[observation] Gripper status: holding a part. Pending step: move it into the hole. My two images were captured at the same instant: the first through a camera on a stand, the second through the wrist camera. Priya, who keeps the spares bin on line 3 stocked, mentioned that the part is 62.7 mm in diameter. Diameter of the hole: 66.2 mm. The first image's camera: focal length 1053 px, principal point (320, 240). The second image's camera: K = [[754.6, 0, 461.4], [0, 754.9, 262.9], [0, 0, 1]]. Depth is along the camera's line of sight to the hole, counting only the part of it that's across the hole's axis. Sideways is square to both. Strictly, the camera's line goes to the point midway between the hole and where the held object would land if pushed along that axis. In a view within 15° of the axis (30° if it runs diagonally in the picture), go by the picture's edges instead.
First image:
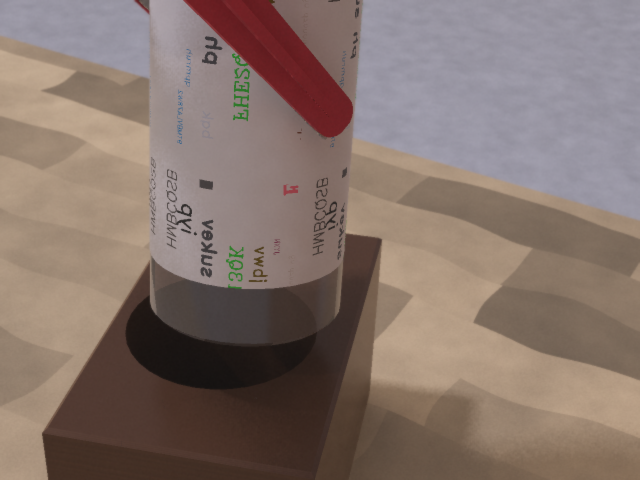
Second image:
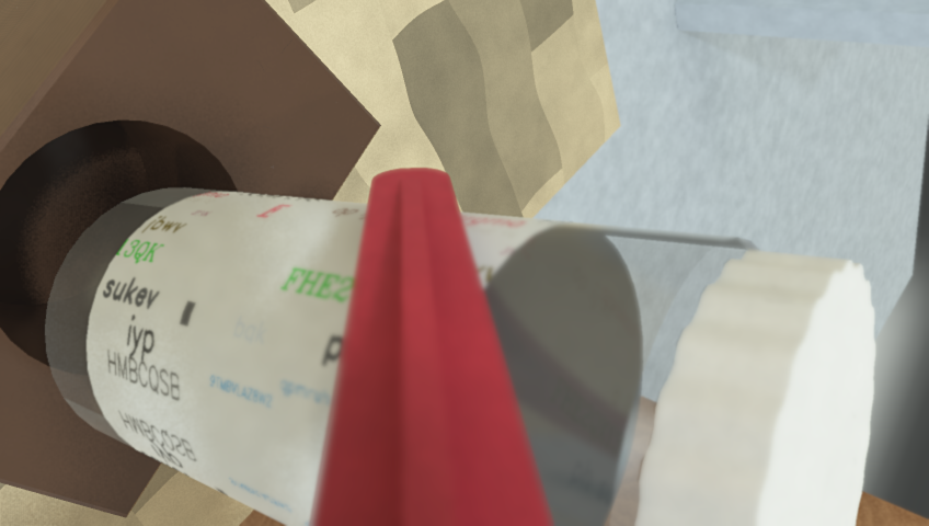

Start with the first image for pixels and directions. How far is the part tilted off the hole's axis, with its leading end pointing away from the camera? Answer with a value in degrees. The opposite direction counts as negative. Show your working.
If it were straight, the part would be seen about 54° from end-on
It's seen about 64° from end-on
Its tail end leans 64 - 54 = 10° farther from the camera, so its leading end points closer to the camera
=> -10

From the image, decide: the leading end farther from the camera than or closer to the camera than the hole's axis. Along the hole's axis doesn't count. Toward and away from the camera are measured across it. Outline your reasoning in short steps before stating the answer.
The first image: leading end at (245, 304), hole at (221, 327)
The second image: leading end at (175, 315), hole at (129, 252)
Let g be the gap along the axis, d the offset away from the first image's camera, and s the offset to the right in the first image
s ≈ 8.0 mm
In the first image it looks 7.5 mm out along the axis: 0.8 g + 0.6 d - 0.01 s = 7.5
In the second image it looks 7.5 mm across the axis (down is positive): -0.97 d - 0.25 s = 7.5
Solving: g = 16.8 mm, d = -9.8 mm
=> Closer

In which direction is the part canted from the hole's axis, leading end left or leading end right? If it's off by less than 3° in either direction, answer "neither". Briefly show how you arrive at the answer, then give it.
Leading end at (245, 304)
50 mm back along its center line: (250, 160)
If it were straight, that would be at (245, 171)
The difference has a component of 5.5 px right
At about 3.23 px/mm, that's 5.5 / 3.23 = 1.7 mm
Its tail end leans asin(1.7 / 50) = 2° that way, so its leading end points left
=> neither
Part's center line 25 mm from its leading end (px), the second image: (236, 332)
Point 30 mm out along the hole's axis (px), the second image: (186, 285)
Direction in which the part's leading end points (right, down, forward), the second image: [-0.78, -0.11, 0.61]
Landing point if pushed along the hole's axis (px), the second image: (144, 295)
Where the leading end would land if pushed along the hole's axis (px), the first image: (245, 344)

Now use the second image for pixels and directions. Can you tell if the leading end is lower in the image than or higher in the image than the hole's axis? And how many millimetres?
7.1 mm lower

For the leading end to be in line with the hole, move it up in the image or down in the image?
Up

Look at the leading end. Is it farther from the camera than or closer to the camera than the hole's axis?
Farther

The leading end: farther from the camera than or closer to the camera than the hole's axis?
Farther
